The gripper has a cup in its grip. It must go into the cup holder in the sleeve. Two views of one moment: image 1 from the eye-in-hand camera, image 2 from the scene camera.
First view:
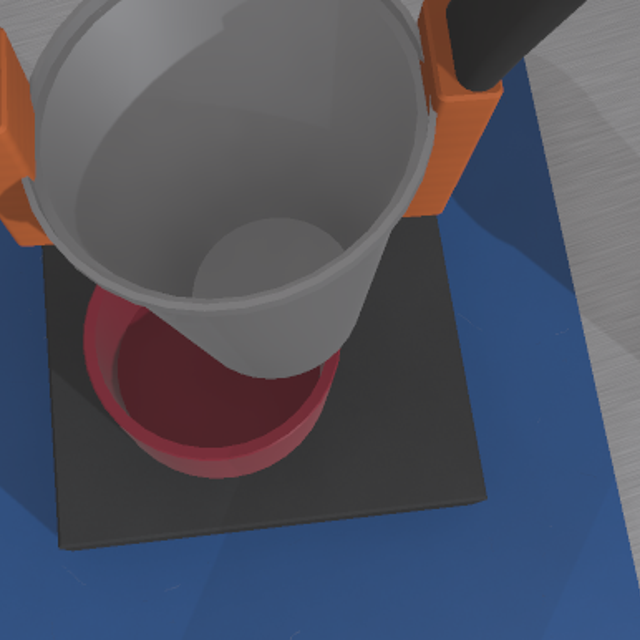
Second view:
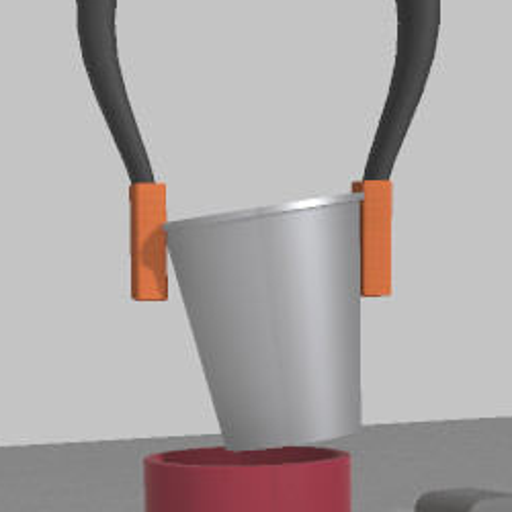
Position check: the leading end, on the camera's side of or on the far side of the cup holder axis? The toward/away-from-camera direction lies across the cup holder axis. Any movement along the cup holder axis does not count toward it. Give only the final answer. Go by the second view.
far side

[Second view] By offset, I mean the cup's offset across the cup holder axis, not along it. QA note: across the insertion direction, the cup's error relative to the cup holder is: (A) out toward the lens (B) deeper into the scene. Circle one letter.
B
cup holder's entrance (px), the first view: (212, 332)
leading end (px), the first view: (274, 295)
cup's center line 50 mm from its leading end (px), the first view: (238, 172)
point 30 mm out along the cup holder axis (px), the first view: (201, 280)
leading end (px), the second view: (293, 439)
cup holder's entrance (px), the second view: (246, 455)
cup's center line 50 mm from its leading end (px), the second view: (268, 263)
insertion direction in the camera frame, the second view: [0.02, 0.98, 0.20]
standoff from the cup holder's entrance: 3.6 mm
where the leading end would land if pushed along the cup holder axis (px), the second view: (293, 451)
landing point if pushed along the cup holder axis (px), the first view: (273, 301)

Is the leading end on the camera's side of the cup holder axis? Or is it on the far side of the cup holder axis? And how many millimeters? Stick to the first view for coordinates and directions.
far side, 6.5 mm

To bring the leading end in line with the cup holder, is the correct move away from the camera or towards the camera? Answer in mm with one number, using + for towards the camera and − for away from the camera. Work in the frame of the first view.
6.5
